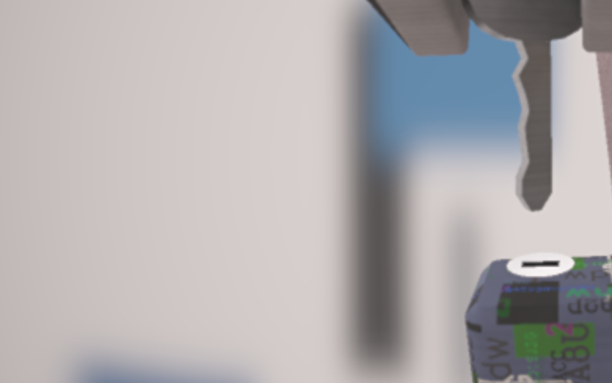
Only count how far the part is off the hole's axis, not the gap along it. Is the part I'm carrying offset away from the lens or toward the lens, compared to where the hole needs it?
It's offset toward the lens.
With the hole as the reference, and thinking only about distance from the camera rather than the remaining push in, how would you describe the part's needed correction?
Further from the camera
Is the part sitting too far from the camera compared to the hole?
No
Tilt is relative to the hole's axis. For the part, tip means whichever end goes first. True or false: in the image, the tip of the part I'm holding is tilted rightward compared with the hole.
False
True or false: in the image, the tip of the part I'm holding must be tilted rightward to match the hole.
True
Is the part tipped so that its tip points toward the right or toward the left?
Its tip points toward the left.
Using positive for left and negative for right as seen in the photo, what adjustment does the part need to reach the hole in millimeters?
-0.8 mm
